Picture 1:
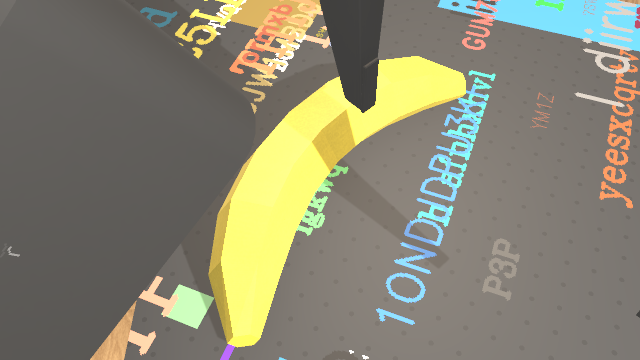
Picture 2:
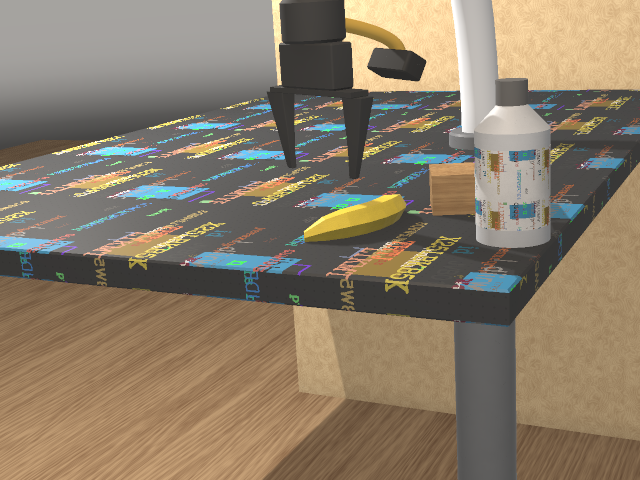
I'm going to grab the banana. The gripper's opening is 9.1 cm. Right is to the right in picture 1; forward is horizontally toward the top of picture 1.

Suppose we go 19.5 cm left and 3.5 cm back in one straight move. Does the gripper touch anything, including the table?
No
